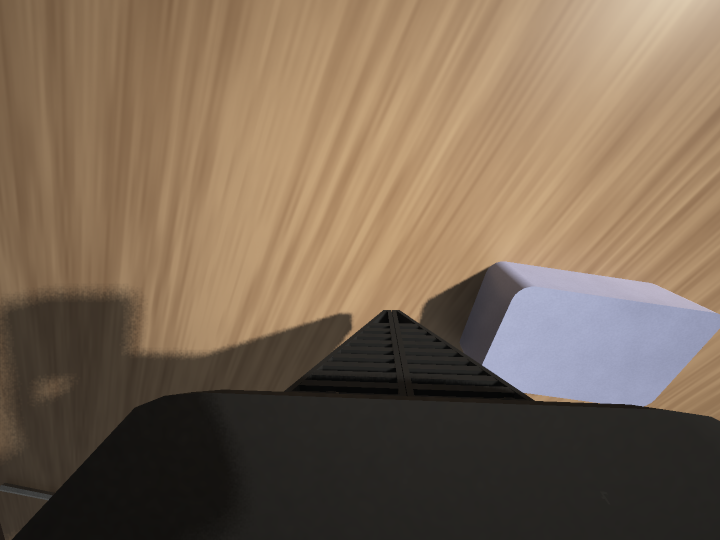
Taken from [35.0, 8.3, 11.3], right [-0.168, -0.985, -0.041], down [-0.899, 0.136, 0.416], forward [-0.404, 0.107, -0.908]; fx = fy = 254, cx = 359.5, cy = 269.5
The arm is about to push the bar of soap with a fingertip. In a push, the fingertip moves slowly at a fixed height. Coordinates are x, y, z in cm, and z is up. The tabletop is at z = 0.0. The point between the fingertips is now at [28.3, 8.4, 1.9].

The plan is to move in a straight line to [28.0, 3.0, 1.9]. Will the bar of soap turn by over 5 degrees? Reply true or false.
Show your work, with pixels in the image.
The push goes from [391, 319] to [519, 310].
In the image, it goes mostly right.
The center of mass is at [569, 335]. Projected to the push's height, it's at [579, 344].
The push's line passes above the center of mass.
Pushing right, above the center of mass, turns it clockwise.
Answer: true
